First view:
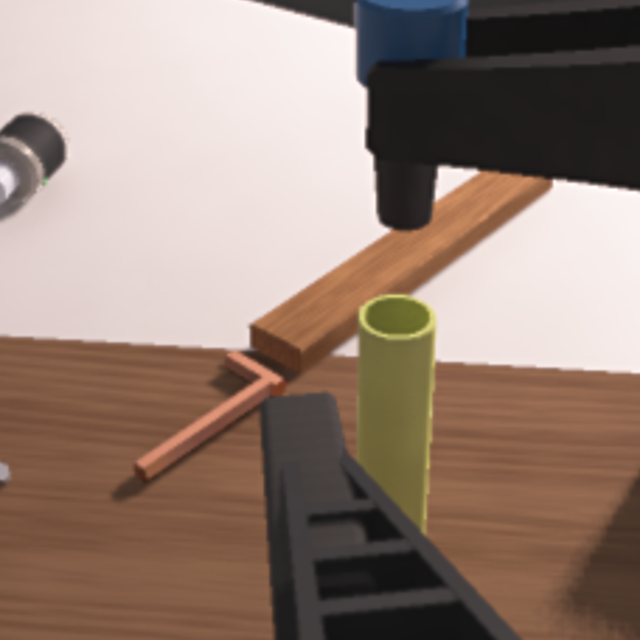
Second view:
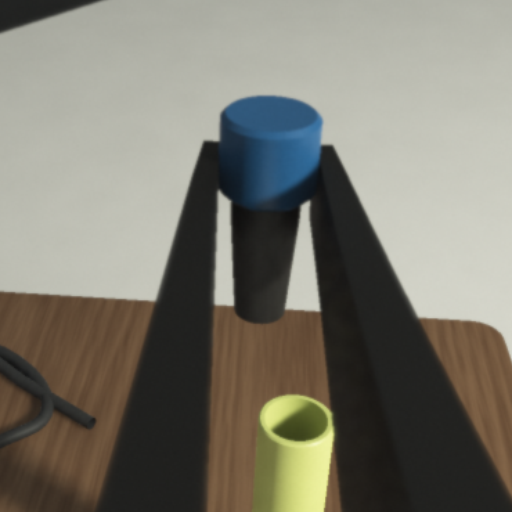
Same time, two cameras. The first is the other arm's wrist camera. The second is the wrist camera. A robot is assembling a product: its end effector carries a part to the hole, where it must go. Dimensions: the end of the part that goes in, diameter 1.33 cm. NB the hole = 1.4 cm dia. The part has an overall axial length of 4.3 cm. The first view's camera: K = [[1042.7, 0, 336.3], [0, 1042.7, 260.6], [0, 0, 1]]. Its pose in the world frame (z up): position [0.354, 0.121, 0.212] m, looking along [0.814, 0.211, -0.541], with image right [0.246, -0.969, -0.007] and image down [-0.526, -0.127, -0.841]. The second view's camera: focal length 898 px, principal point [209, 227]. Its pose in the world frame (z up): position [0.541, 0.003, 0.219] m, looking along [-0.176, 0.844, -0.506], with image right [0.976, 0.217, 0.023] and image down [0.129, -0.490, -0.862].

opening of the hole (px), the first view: [397, 316]
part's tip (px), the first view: [404, 217]
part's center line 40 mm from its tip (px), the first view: [411, 10]
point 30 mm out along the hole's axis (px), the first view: [400, 191]
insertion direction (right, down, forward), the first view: [0.01, 0.84, 0.54]
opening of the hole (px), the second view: [296, 419]
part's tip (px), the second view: [259, 308]
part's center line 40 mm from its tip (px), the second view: [270, 128]
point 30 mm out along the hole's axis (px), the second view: [306, 308]
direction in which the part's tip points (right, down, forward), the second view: [-0.02, 0.86, 0.51]
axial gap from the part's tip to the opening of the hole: 3.0 cm
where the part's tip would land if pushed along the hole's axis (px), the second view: [252, 419]
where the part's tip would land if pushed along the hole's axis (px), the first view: [400, 344]
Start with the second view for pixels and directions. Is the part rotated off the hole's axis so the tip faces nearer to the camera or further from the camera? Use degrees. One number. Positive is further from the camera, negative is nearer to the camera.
0.0
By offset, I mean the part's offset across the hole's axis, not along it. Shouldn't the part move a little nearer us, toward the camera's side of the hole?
No
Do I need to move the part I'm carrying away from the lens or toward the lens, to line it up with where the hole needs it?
I need to move it away from the lens.
